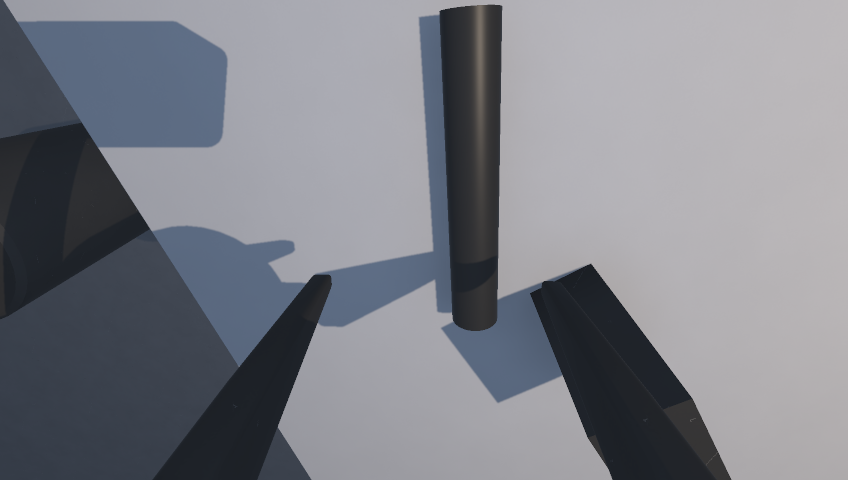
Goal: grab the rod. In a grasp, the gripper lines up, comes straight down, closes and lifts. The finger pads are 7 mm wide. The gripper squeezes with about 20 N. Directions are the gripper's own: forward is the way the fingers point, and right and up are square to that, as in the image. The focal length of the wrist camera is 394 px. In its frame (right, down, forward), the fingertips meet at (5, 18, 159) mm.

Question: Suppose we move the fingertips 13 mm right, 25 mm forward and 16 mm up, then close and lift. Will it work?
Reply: No.

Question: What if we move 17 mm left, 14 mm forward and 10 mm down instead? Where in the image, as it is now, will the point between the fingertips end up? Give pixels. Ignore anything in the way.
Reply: (398, 286)

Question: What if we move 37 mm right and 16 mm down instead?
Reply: (521, 319)
